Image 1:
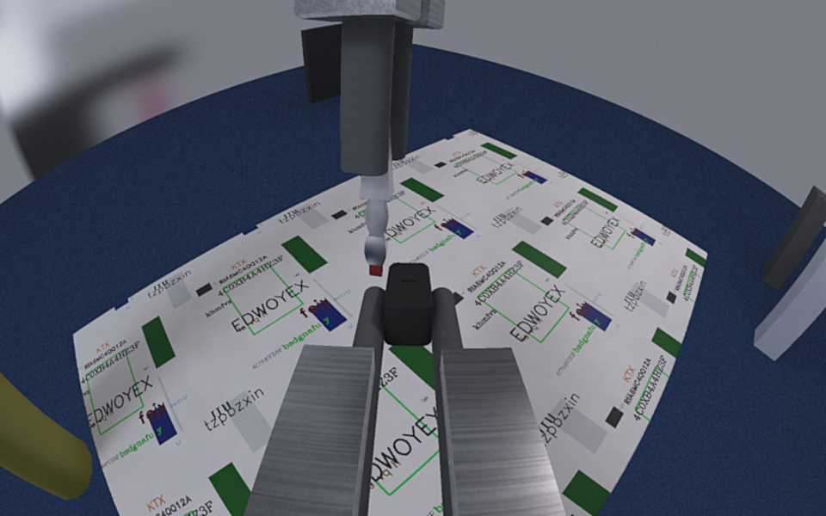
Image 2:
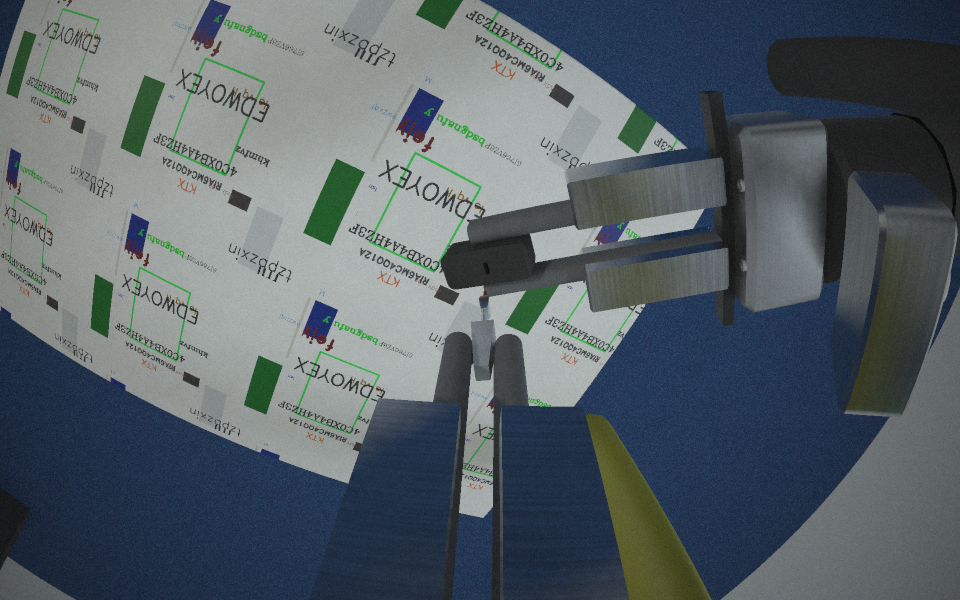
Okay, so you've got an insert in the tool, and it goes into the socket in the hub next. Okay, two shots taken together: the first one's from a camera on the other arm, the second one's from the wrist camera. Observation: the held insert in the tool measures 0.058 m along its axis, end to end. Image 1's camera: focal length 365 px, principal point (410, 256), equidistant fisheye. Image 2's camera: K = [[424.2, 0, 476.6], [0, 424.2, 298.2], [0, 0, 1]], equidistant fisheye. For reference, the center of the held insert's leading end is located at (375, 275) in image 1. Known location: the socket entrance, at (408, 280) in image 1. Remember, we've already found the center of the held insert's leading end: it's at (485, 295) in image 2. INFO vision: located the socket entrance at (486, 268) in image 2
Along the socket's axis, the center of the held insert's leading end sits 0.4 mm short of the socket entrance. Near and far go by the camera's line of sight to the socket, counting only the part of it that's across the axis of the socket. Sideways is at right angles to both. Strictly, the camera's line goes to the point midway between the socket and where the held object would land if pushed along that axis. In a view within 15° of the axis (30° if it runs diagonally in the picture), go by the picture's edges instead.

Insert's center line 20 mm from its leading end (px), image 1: (376, 227)
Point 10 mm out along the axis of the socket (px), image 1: (409, 254)
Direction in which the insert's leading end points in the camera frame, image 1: [-0.06, 0.84, 0.53]
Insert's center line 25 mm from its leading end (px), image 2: (484, 323)
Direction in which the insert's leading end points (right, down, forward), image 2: [0.03, -0.41, 0.91]
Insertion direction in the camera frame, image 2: [0.22, -0.49, 0.84]
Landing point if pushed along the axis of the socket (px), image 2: (485, 295)
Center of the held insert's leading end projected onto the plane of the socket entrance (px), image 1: (375, 276)
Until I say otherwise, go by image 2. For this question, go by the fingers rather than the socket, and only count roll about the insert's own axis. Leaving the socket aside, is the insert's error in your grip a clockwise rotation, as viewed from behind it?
No
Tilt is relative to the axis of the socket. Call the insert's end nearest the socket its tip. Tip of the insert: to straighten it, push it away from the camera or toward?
Toward
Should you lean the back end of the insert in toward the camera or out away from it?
away
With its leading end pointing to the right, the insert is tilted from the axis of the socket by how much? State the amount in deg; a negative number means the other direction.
-8
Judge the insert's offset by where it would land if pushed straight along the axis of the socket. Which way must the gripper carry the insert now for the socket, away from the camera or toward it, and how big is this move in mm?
Toward the camera, 12.0 mm.
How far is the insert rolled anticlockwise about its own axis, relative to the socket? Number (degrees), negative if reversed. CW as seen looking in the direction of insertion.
-8
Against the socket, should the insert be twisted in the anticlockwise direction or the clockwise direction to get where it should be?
anticlockwise
